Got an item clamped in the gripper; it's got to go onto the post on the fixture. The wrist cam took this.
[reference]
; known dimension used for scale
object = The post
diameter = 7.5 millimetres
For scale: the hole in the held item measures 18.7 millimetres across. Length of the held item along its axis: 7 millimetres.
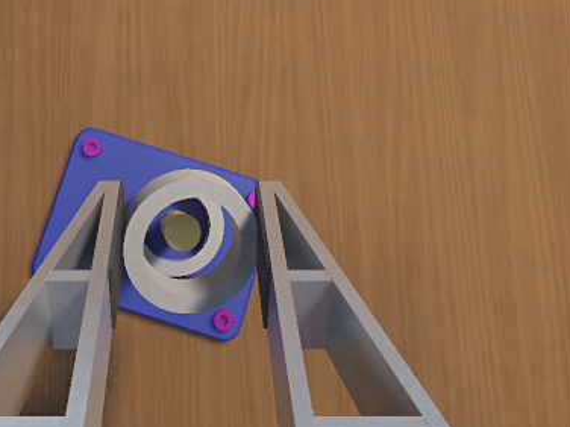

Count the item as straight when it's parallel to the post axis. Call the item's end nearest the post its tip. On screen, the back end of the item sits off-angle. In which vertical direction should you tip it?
Up
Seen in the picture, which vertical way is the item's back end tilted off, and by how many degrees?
Down, 17°
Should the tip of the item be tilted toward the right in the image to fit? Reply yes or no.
yes
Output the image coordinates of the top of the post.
(182, 232)
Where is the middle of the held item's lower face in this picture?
(186, 233)
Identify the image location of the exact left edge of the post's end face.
(164, 232)
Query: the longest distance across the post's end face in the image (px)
38 px
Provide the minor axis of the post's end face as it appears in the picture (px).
36 px
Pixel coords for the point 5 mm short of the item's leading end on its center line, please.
(190, 242)
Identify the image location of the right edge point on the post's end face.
(200, 232)
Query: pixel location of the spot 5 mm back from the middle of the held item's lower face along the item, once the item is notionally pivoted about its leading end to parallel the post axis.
(187, 234)
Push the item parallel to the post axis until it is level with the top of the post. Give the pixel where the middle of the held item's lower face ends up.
(184, 231)
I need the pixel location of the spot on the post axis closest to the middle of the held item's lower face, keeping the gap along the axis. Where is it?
(184, 233)
